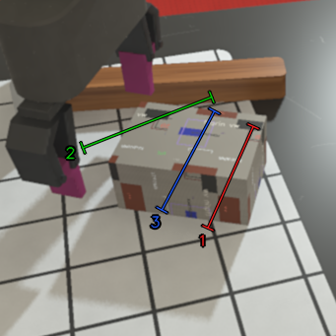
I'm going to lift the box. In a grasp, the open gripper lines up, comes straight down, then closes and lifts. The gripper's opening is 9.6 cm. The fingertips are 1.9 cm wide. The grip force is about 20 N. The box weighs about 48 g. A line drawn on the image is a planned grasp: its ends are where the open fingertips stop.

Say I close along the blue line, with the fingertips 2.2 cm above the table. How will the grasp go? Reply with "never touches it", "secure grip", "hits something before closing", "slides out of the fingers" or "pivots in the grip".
secure grip
